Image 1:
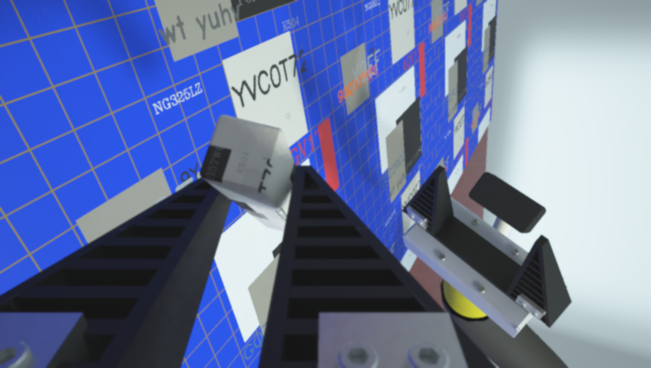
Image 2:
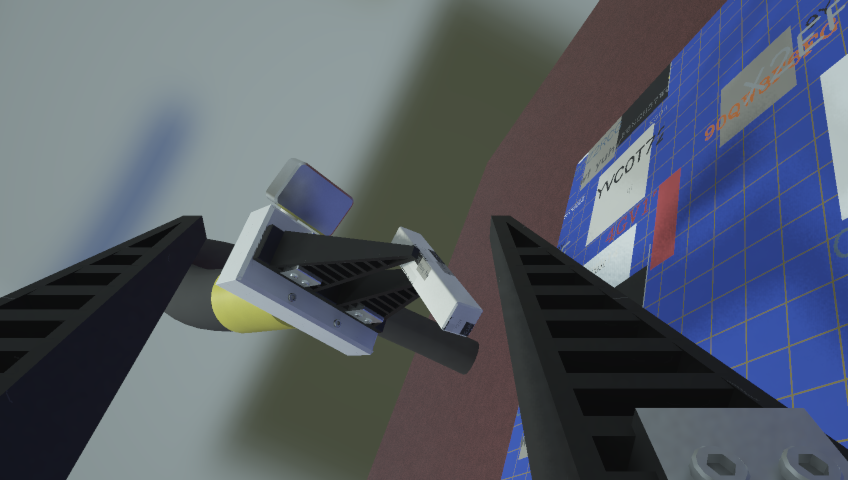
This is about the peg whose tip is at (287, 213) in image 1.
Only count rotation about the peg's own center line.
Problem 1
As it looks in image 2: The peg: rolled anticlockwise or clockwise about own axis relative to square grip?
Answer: Anticlockwise

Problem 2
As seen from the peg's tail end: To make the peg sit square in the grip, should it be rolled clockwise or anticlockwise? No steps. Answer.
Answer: Anticlockwise

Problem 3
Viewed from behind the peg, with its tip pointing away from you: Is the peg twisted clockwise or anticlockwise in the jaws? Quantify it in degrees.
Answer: 15 deg clockwise

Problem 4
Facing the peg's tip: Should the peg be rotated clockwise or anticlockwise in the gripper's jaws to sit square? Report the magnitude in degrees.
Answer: 15 deg clockwise

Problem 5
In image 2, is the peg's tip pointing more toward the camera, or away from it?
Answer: Toward
